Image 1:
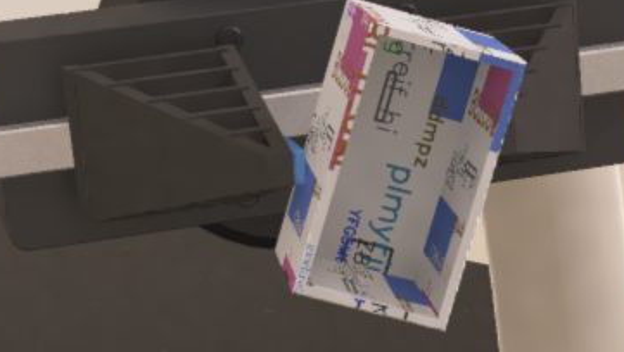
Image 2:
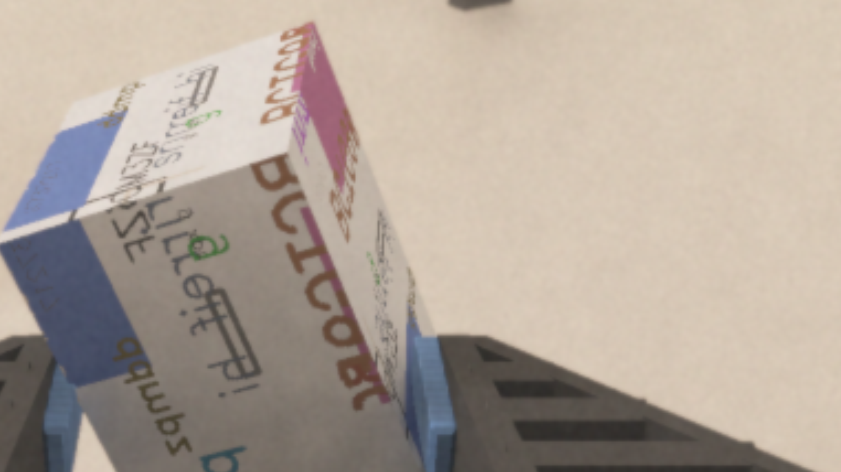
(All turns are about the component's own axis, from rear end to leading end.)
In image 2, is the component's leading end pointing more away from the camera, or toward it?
Away
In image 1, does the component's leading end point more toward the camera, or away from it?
Toward
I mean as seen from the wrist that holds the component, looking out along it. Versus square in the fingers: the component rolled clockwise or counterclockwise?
Counterclockwise
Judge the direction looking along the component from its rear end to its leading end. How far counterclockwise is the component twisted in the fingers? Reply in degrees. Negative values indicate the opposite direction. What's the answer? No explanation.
22
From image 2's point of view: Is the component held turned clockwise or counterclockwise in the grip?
Counterclockwise
